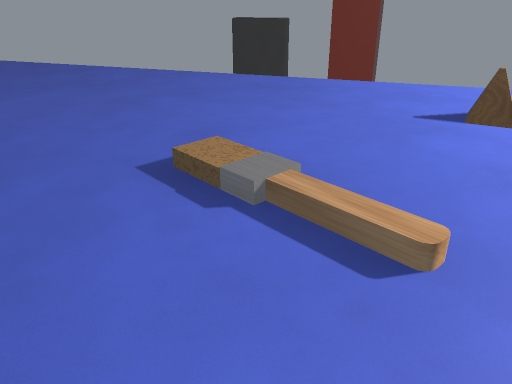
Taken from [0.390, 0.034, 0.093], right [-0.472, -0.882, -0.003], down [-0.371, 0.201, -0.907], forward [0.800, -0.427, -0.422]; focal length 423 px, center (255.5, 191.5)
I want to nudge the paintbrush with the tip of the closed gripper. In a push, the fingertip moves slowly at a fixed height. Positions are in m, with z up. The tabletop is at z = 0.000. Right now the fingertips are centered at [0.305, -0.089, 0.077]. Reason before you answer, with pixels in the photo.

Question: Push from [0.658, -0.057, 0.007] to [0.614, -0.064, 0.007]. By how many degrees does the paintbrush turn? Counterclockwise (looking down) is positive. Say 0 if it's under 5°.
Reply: Center of mass: [275, 183]
Path: [189, 133] to [224, 151]
Looking along the push, its line passes 0.003 m left of the center of mass.
That leaves almost no lever to turn it.
Answer: 0
